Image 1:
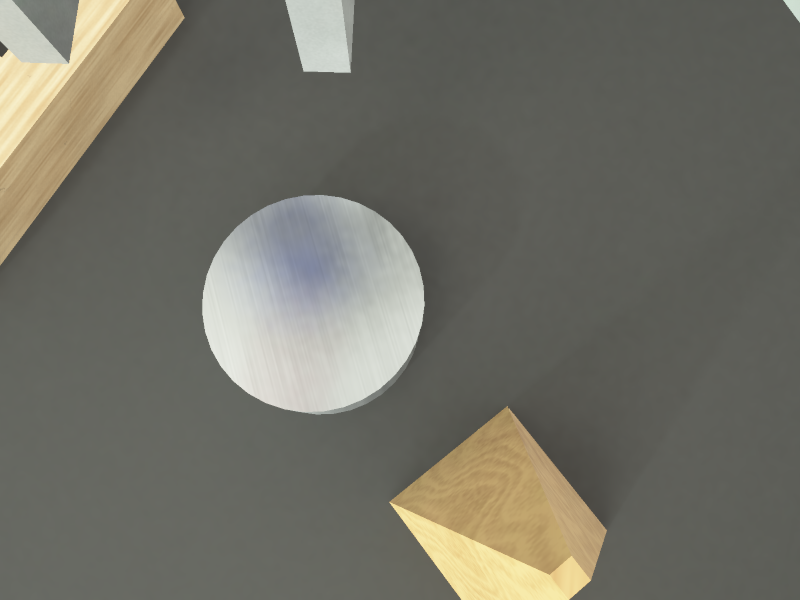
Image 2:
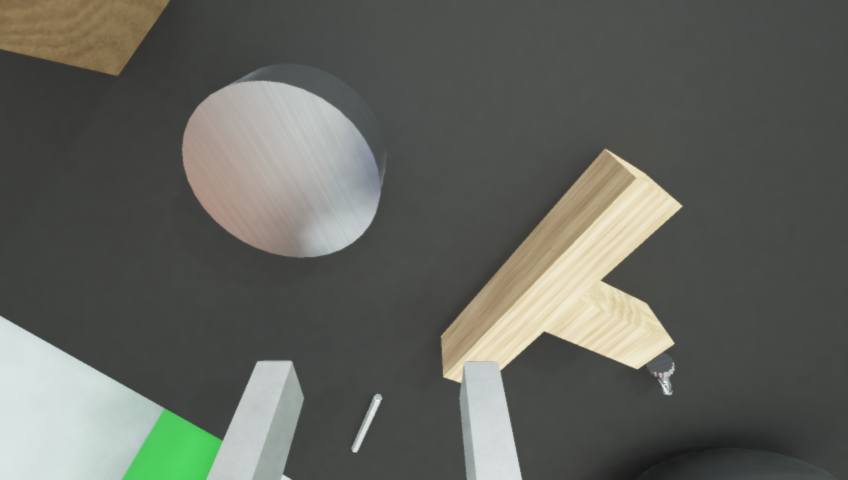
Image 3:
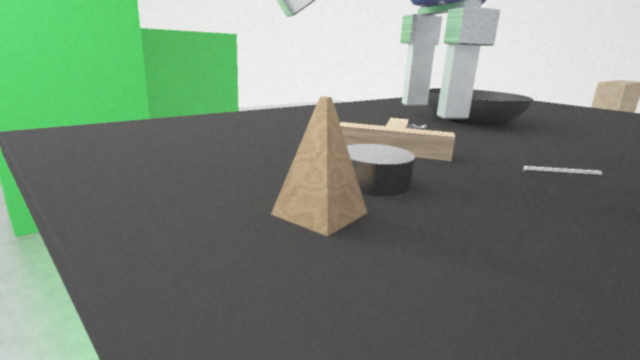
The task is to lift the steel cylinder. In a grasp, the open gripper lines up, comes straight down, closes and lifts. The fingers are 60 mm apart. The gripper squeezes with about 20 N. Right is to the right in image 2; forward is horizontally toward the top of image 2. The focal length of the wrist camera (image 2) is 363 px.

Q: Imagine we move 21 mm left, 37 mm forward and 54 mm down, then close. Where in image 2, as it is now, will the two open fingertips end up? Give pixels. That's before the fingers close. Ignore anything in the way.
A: [267, 216] and [406, 216]

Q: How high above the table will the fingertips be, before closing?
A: 4 mm

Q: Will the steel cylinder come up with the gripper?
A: No.
